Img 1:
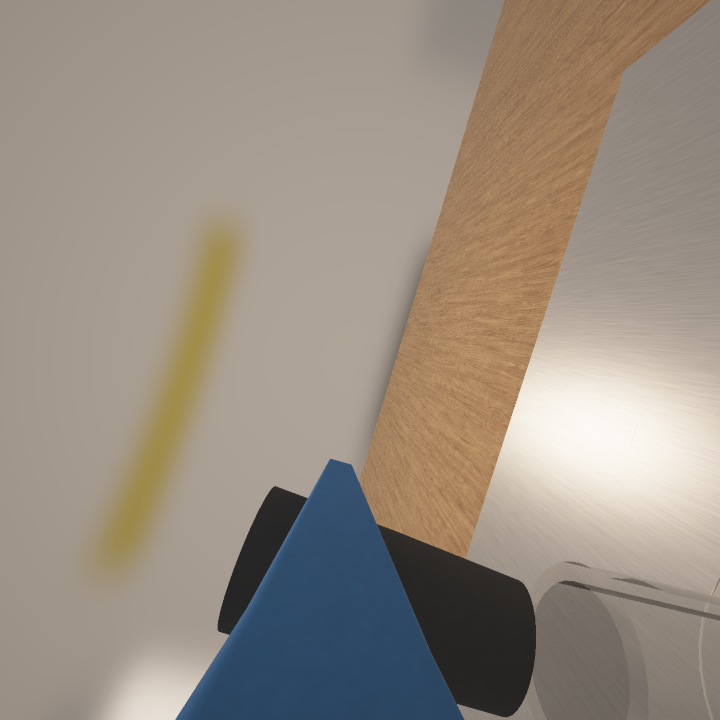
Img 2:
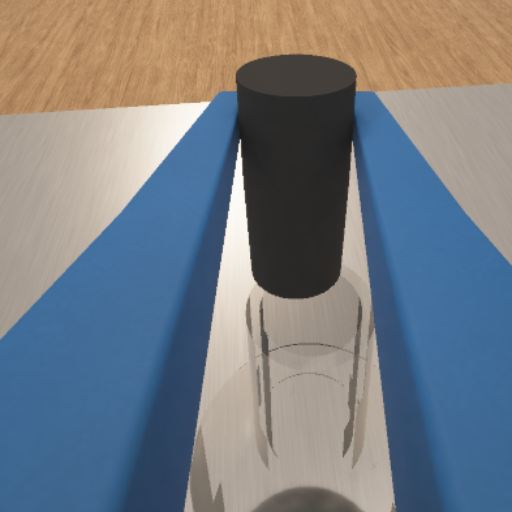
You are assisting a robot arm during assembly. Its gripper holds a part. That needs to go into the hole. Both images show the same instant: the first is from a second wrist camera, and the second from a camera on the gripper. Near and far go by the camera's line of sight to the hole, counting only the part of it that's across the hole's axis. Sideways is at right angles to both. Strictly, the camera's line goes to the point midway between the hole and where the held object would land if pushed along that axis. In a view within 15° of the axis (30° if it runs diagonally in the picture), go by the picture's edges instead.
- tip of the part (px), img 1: (507, 642)
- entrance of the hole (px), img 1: (572, 660)
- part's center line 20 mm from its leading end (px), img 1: (388, 601)
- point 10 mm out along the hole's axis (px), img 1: (511, 647)
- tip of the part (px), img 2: (296, 266)
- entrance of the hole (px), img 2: (310, 307)
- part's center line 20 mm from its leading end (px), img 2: (296, 184)
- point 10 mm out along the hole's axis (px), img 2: (311, 275)
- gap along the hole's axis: 7.6 mm
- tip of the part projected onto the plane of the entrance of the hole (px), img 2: (296, 290)
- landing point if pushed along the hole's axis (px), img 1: (550, 651)
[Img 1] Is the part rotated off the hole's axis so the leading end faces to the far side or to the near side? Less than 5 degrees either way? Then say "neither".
near side
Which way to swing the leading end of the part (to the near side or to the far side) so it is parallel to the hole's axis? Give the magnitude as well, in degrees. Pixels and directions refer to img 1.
6.9 degrees to the far side
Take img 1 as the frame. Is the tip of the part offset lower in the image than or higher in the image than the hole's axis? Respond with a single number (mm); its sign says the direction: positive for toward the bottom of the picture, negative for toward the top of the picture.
-0.5
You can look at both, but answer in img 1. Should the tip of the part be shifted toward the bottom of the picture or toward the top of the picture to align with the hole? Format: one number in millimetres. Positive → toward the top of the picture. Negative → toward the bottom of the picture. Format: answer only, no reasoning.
-0.5
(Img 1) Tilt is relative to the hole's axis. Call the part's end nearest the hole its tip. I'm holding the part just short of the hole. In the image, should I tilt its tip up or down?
Up
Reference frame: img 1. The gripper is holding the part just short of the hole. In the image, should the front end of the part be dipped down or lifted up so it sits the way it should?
up
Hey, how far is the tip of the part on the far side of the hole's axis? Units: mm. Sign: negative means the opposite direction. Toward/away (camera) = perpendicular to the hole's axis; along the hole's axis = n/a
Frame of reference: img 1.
5.3
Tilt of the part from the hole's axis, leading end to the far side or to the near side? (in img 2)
near side
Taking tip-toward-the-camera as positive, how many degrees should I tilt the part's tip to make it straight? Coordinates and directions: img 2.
-9.3 degrees
